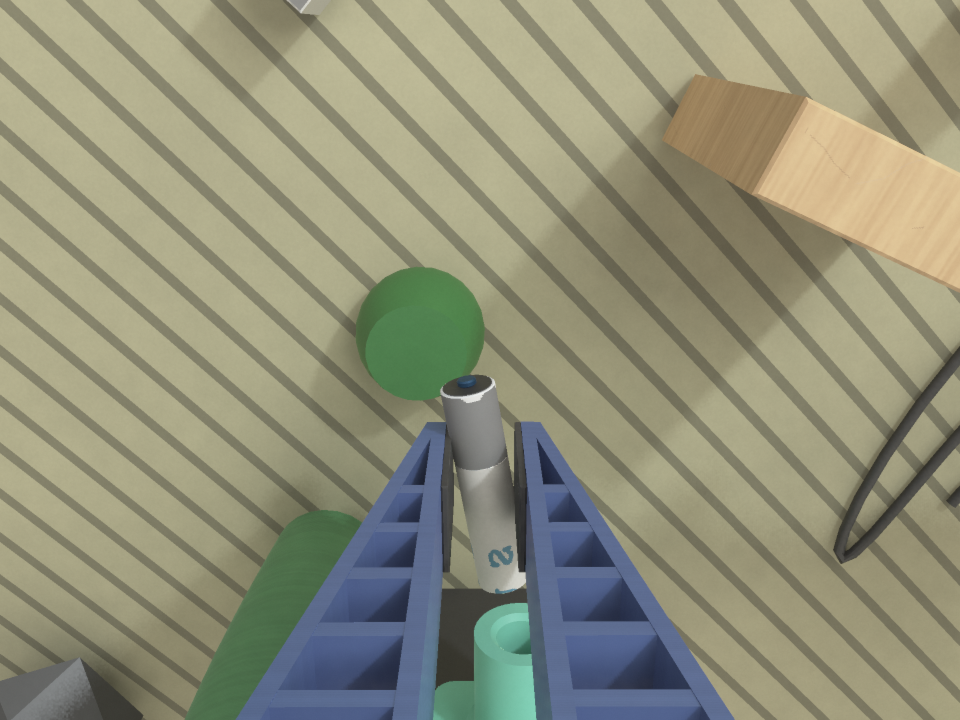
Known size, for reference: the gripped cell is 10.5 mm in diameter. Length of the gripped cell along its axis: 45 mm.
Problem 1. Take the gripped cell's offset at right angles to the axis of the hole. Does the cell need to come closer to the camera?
Yes.

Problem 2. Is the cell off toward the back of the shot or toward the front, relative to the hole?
Toward the back

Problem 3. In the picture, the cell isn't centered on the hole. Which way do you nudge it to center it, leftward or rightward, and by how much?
Rightward, 4.0 mm

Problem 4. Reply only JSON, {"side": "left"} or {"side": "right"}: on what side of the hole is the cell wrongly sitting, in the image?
{"side": "left"}

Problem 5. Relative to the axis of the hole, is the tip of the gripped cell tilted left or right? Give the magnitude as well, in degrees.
9° right

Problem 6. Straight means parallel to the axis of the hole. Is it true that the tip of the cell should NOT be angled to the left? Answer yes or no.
no

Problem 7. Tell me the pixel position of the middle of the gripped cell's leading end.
(503, 579)

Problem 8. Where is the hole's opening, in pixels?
(522, 632)

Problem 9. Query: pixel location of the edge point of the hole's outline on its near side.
(522, 650)

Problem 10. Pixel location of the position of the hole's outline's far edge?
(522, 616)

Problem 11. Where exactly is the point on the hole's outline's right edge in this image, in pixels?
(548, 633)

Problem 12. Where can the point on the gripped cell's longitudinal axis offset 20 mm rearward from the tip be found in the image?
(488, 495)

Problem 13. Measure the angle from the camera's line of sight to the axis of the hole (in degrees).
52

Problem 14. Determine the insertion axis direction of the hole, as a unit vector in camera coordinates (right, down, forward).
[0.00, 0.93, 0.36]

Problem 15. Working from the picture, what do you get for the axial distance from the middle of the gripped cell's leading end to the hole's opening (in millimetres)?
11.6

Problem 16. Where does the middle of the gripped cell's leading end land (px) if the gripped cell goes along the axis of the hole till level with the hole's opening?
(503, 625)
